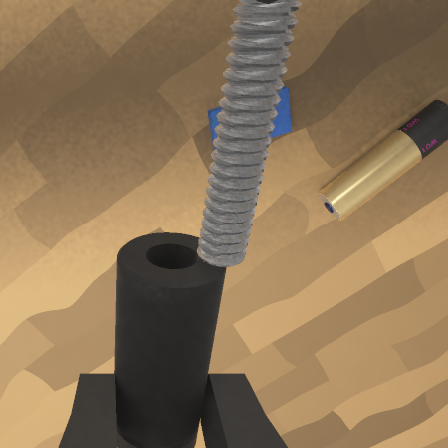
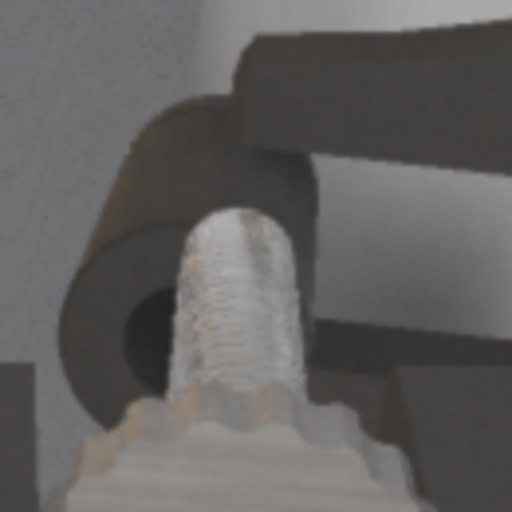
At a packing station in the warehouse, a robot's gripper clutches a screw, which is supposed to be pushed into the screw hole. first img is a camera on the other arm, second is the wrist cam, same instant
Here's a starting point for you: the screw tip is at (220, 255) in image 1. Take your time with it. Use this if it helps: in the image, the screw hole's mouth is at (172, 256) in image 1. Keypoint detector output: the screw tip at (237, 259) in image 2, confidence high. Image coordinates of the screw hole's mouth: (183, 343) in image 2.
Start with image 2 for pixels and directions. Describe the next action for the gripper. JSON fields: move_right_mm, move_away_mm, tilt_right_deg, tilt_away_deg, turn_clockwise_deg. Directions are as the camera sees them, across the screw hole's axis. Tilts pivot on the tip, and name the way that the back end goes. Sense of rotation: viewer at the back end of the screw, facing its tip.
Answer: {"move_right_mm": -1.9, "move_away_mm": 5.8, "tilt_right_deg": -3, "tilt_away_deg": 1, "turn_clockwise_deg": 0}
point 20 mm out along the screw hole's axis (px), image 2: (150, 481)
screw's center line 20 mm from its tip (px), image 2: (237, 384)
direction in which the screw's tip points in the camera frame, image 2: [0.13, -0.29, 0.95]
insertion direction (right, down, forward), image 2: [0.17, -0.29, 0.94]
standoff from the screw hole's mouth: 1 mm
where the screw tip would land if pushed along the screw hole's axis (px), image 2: (238, 251)
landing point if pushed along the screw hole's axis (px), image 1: (218, 265)
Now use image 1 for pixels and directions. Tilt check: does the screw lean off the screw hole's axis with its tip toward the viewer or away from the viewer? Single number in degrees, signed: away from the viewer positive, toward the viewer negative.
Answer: 3
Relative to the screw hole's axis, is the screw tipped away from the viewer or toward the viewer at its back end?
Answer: toward
